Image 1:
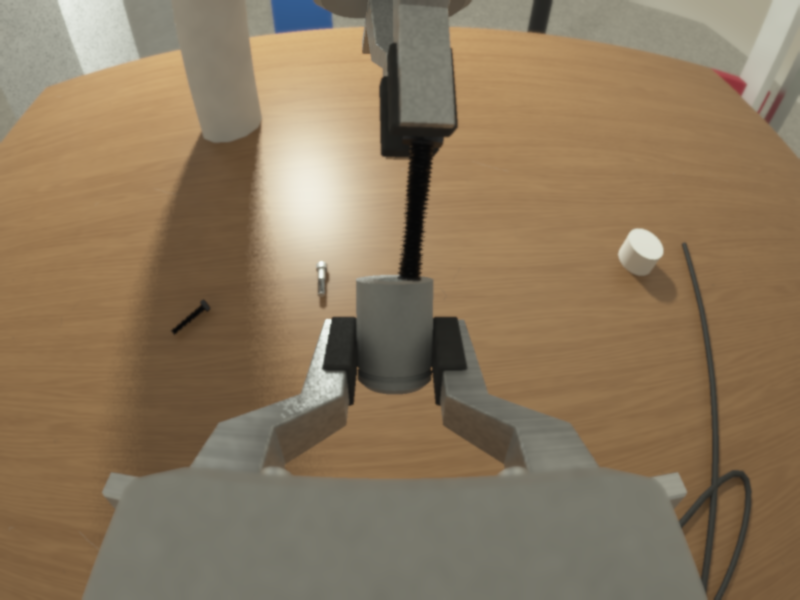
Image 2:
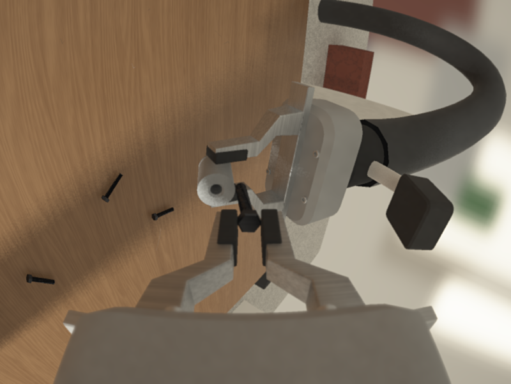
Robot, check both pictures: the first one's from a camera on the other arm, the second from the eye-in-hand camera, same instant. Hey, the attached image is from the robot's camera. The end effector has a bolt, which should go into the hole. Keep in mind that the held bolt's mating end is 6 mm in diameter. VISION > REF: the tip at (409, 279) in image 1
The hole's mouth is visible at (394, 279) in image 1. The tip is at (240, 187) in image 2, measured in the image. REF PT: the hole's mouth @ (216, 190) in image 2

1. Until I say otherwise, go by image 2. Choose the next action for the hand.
Swing the bolt's rear end 5.5° to the far side, pivoting on its tip. Move the bolt 13.2 mm left and 0.7 mm to the far side. Then slide it straight in.

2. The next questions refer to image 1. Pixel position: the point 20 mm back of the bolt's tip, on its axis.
(417, 194)

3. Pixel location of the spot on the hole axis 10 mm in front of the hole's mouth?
(394, 241)

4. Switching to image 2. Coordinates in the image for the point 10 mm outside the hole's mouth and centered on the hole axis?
(216, 200)

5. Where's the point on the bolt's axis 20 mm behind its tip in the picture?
(245, 205)

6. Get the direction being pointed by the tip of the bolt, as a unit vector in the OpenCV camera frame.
[-0.14, -0.43, 0.89]

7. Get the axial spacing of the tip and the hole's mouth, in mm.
1.5

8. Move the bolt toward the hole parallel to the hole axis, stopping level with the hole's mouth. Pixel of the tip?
(240, 186)

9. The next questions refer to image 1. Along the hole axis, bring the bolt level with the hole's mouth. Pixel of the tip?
(409, 285)

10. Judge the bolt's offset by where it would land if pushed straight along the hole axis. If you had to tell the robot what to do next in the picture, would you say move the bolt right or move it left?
I'd say move it left.

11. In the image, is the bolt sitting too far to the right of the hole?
Yes
